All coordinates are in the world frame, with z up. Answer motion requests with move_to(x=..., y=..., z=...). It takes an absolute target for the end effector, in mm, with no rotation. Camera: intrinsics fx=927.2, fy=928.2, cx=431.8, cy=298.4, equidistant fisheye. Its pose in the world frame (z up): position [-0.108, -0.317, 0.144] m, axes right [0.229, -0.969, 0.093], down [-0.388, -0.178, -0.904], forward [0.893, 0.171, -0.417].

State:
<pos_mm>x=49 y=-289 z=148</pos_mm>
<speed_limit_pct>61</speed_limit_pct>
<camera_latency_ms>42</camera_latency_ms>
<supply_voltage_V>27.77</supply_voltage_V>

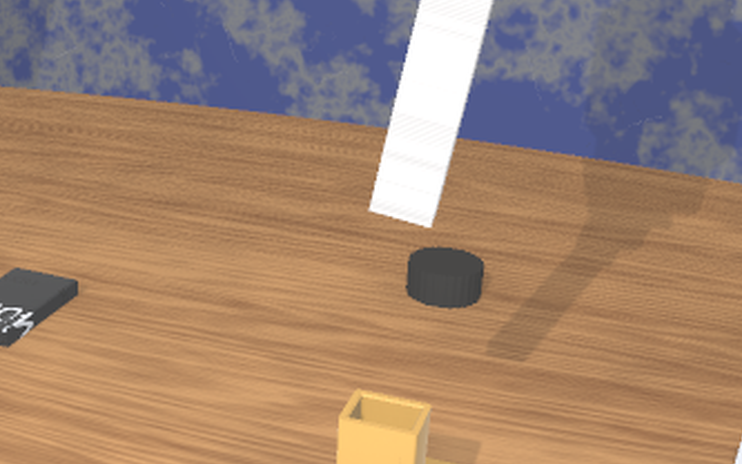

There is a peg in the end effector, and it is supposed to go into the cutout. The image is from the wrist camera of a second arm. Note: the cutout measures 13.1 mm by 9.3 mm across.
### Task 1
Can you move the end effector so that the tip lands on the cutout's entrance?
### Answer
move_to(x=50, y=-289, z=104)
